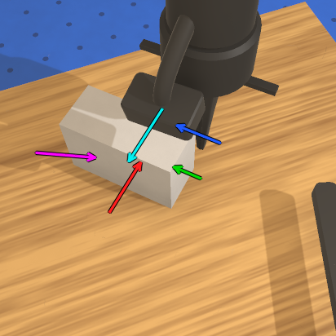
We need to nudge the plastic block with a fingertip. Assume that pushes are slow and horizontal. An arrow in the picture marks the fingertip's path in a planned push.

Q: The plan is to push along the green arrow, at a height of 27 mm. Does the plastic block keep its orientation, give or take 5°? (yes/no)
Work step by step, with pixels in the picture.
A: The push goes from (200, 178) to (174, 167).
In the picture, it goes mostly left.
The center of mass is at (130, 147). Projected to the push's height, it's at (131, 153).
The push's line passes through the center of mass.
Pushing left, through the center of mass, slides it with almost no turn.
Answer: yes
